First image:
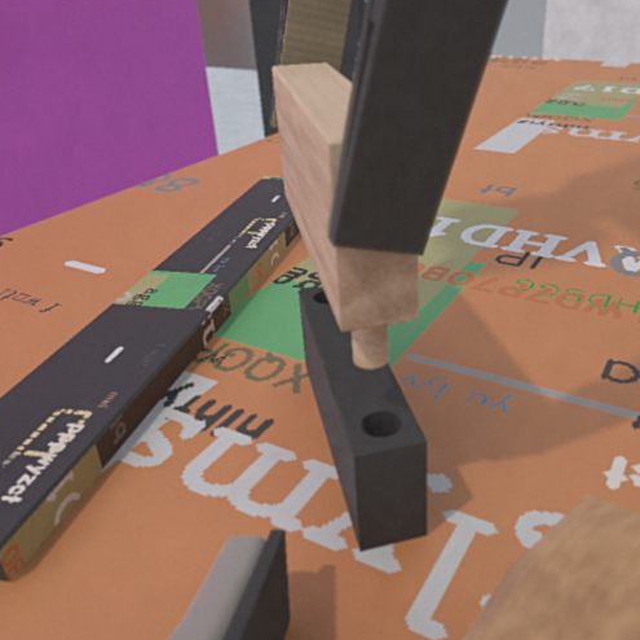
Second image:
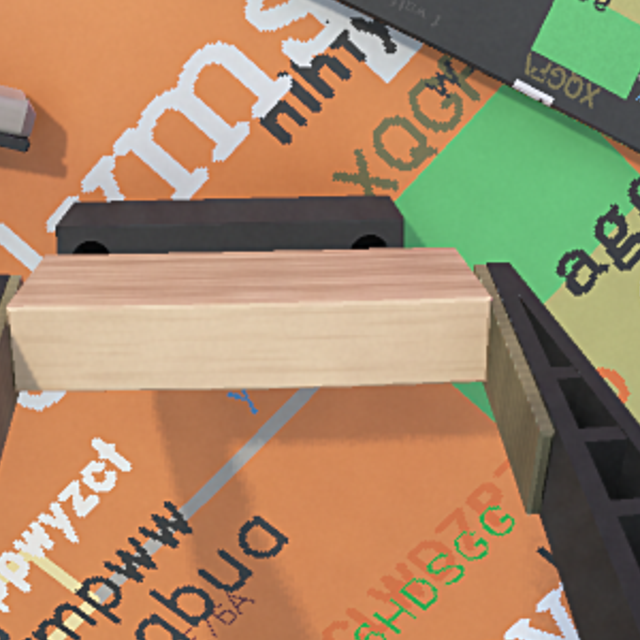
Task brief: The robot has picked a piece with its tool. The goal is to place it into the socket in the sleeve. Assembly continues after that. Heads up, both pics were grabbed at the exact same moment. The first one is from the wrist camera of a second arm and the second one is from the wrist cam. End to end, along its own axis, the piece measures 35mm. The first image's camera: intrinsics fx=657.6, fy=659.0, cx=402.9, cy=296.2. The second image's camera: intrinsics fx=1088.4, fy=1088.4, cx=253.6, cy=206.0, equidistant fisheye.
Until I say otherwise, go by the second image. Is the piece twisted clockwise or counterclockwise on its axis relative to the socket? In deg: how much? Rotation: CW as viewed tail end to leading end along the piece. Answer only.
0°
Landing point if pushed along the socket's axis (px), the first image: (344, 342)
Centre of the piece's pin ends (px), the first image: (341, 296)
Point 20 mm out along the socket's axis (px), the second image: (228, 293)
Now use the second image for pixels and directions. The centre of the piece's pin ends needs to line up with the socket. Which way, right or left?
Left
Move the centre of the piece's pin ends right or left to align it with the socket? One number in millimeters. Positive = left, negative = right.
3
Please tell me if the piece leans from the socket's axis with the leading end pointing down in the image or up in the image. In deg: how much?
0°
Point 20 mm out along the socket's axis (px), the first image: (344, 248)
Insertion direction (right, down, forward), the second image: [-0.01, -0.20, 0.98]
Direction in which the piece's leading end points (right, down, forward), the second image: [0.00, -0.20, 0.98]
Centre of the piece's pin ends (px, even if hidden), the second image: (250, 270)
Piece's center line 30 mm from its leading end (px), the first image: (330, 127)
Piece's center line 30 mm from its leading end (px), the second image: (249, 333)
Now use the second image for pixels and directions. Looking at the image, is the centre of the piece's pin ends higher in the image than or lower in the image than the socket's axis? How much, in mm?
Higher, 1 mm
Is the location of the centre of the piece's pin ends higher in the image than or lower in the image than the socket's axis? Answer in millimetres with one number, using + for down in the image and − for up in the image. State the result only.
-1
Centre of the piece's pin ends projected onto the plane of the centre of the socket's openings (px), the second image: (250, 254)
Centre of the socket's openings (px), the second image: (230, 257)
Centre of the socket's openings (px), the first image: (350, 350)
